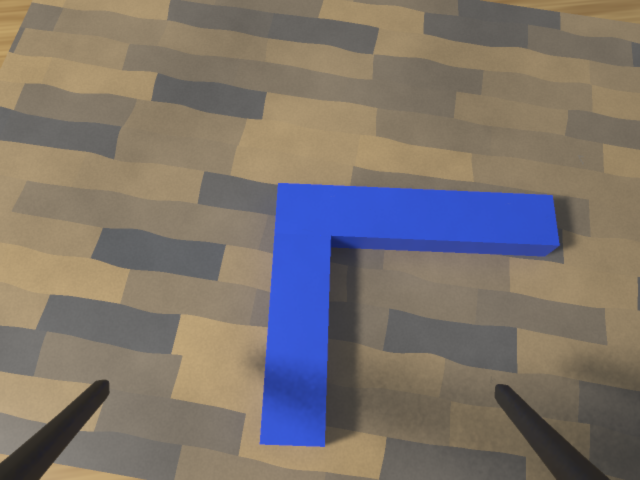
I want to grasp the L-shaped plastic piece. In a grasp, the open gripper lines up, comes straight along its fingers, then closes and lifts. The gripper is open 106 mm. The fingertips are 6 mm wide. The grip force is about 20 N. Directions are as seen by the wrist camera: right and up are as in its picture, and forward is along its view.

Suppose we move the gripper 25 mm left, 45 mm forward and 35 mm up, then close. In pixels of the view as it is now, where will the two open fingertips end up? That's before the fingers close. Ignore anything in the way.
(91, 255) and (385, 260)

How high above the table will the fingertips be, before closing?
9 mm

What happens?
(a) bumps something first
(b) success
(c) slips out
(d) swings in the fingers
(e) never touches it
b

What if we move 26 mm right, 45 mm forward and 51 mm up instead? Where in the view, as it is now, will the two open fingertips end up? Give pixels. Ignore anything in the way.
(232, 208) and (523, 214)

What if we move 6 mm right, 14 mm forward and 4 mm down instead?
(147, 389) and (498, 393)

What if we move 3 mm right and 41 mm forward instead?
(164, 354) and (464, 358)

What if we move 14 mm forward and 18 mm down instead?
(130, 433) and (479, 436)

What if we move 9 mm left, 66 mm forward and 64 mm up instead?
(153, 180) and (417, 185)

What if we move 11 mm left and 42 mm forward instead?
(127, 354) and (426, 358)
